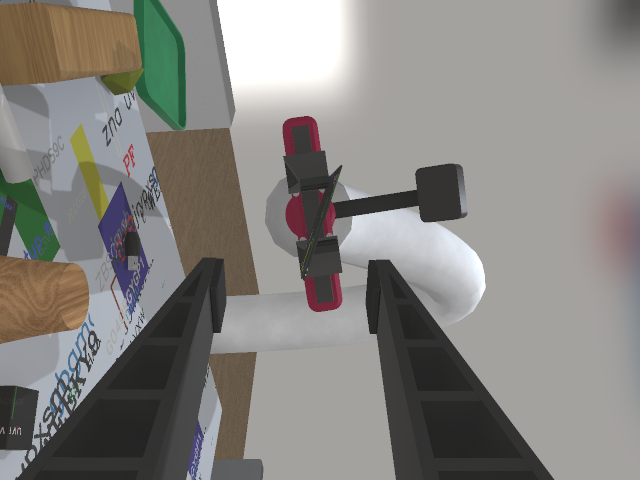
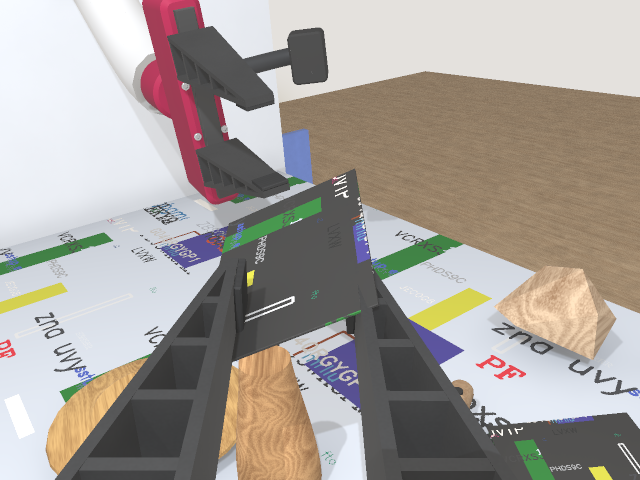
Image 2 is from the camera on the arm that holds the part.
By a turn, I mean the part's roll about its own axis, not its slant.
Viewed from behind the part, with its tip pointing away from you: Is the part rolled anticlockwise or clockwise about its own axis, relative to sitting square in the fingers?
anticlockwise
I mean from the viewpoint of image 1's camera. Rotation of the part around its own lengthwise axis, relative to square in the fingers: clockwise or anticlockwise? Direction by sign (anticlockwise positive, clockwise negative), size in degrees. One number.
-26
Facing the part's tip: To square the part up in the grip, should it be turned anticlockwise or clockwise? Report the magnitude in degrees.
anticlockwise, 26°
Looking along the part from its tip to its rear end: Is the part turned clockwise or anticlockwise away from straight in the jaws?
clockwise
